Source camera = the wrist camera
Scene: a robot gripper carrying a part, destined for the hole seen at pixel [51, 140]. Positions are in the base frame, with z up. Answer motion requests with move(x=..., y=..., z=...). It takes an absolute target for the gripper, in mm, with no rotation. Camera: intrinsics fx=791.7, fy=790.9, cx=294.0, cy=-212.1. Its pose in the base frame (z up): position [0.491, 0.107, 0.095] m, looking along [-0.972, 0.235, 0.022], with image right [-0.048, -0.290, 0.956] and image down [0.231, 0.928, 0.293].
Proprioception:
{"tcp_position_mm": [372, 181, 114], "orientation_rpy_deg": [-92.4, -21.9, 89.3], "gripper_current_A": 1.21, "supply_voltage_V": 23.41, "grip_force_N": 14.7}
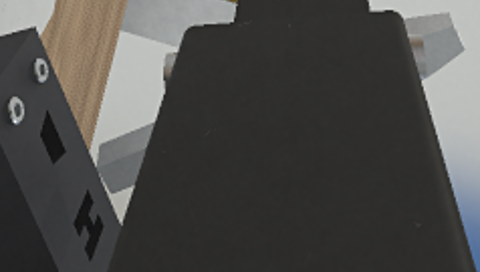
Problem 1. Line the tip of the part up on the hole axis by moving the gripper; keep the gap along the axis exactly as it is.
move(x=372, y=174, z=109)
